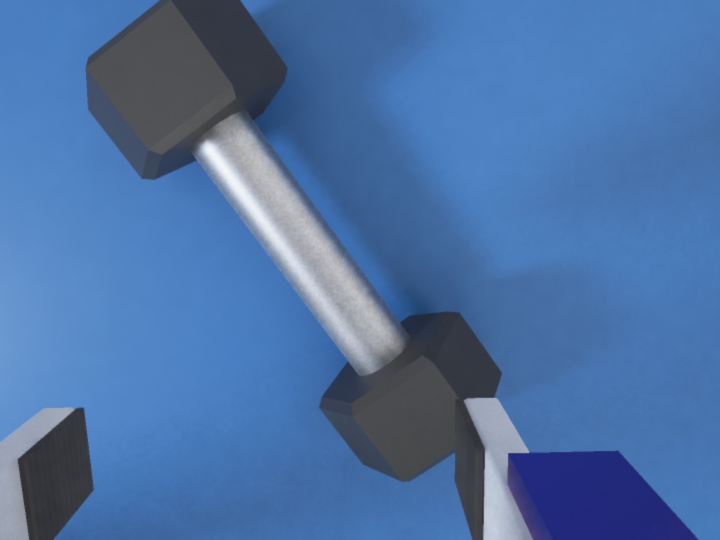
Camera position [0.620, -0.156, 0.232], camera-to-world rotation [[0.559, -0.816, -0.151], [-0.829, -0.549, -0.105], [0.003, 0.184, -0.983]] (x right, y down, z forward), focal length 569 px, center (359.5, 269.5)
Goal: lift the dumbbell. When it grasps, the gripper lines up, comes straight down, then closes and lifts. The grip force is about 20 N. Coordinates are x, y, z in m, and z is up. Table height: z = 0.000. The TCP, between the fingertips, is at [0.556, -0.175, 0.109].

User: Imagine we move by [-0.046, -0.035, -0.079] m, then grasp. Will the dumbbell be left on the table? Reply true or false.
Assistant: true

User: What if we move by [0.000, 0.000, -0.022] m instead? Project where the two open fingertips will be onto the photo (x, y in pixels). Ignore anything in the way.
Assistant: [127, 408] and [441, 401]

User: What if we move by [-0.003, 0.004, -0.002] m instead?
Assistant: [71, 444] and [431, 436]

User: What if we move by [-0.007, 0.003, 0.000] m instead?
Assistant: [65, 466] and [427, 458]

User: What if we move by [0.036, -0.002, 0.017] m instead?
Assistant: [147, 355] and [585, 344]

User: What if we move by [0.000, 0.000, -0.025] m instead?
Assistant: [131, 404] and [439, 397]

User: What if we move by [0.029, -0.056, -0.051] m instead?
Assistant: [358, 389] and [620, 383]

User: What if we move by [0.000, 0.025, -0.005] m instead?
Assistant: [8, 383] and [366, 375]
